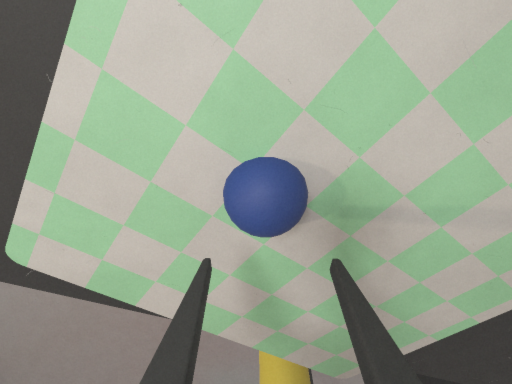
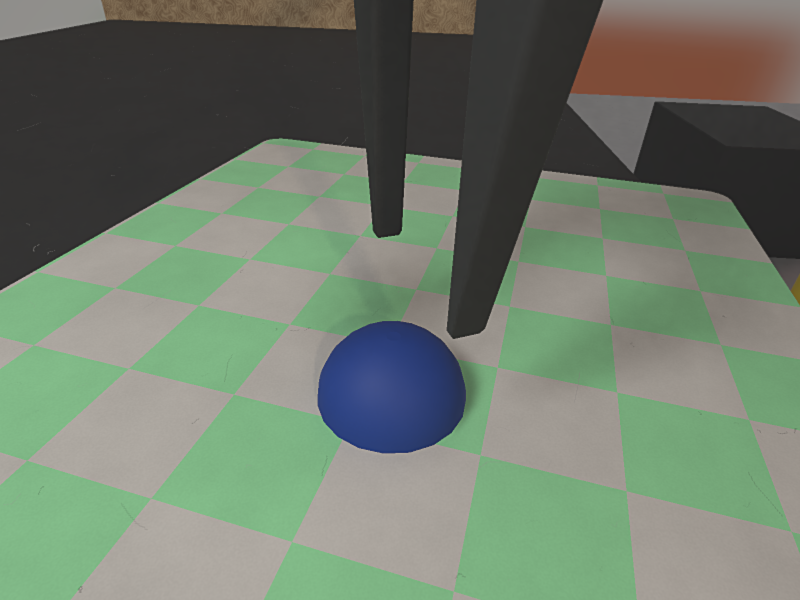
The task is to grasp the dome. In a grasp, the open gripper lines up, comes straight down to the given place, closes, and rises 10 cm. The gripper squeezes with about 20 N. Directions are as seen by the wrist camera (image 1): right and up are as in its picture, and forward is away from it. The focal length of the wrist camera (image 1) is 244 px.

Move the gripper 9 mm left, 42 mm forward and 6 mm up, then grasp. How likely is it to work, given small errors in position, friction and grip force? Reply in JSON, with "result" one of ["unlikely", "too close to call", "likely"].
{"result": "unlikely"}

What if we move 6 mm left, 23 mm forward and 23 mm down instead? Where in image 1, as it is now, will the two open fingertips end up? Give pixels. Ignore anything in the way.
(209, 289) and (310, 289)

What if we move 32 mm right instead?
(270, 263) and (390, 264)

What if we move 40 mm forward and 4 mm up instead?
(221, 241) and (313, 241)

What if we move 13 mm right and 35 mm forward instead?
(239, 248) and (333, 249)
